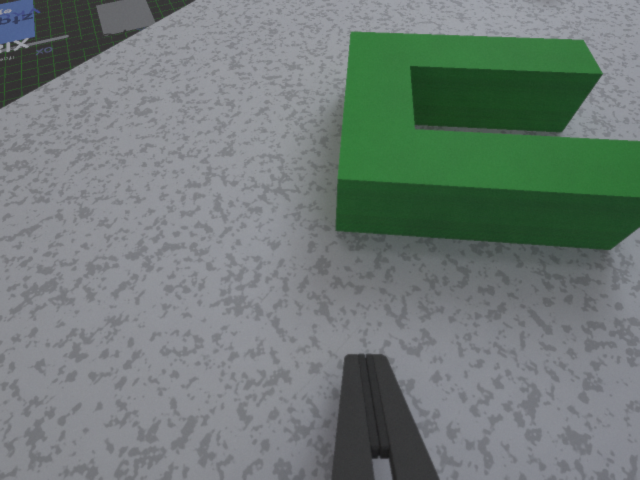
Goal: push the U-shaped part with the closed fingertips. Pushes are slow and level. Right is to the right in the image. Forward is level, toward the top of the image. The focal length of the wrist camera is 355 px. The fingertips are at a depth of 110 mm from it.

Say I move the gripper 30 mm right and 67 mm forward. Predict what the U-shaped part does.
It slides along with almost no turn.

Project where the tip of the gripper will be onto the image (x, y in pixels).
[426, 192]

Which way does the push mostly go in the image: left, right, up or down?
up
